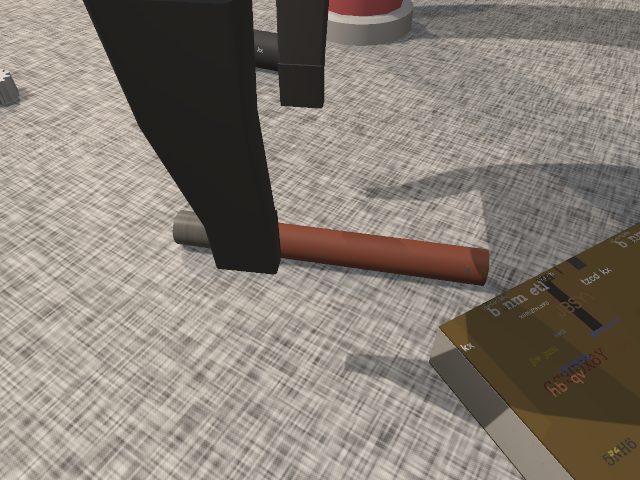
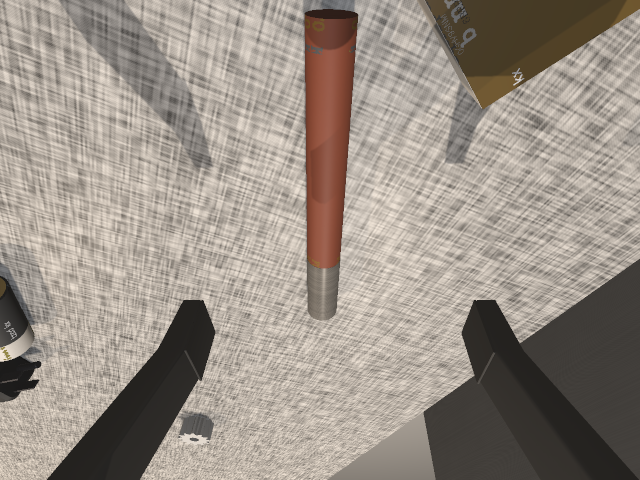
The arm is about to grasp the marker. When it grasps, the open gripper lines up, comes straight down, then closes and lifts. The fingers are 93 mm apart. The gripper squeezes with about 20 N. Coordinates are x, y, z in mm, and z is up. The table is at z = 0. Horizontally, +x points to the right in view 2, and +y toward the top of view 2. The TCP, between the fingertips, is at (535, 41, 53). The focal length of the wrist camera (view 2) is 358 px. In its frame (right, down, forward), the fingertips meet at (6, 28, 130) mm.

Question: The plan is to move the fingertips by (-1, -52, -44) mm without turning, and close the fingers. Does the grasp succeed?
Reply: Yes
